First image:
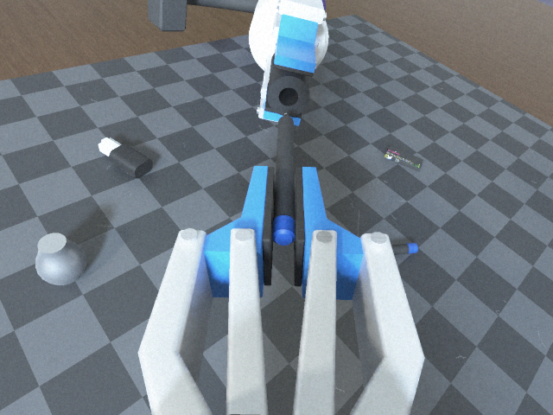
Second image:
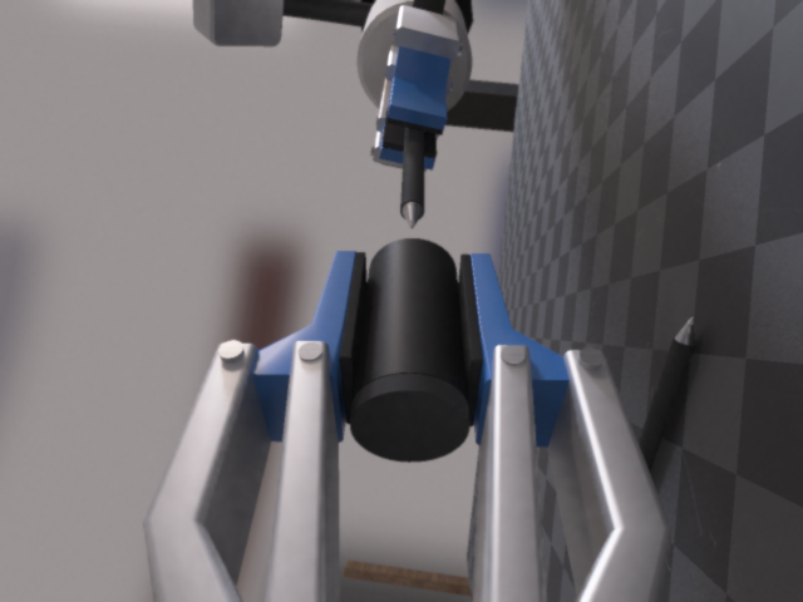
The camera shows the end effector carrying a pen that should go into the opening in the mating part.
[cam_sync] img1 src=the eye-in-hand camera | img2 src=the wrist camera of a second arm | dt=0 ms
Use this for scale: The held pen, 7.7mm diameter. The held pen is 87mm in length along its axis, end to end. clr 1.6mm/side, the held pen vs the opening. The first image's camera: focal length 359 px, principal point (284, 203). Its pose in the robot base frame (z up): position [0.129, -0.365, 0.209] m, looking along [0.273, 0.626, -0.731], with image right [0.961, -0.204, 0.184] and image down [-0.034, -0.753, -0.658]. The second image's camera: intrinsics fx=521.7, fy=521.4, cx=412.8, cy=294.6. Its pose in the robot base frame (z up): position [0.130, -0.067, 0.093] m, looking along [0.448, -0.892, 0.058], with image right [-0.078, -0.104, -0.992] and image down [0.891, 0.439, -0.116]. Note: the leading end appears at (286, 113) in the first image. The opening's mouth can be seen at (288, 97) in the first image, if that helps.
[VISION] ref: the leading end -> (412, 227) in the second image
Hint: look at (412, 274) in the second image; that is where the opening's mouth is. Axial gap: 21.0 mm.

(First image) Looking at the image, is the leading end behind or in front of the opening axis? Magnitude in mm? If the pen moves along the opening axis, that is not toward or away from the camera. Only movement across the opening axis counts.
In front, 0.8 mm
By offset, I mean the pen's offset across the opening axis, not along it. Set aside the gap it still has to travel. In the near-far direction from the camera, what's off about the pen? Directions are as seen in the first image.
It's too near the camera.
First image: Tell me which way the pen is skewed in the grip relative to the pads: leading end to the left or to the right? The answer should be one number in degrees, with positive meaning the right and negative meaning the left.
0
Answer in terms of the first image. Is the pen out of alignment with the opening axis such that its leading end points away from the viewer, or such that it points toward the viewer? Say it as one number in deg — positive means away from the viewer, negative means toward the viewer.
0
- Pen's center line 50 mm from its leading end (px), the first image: (284, 172)
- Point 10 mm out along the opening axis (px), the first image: (288, 105)
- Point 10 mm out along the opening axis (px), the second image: (413, 252)
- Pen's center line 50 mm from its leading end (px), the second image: (413, 153)
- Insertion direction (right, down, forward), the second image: [-0.01, 0.65, -0.76]
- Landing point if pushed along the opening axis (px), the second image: (410, 270)
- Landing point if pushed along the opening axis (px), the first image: (286, 95)
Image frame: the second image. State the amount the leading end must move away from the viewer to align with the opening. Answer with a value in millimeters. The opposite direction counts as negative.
1.3
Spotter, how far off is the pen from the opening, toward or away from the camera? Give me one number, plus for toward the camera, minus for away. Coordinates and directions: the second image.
+1.3 mm
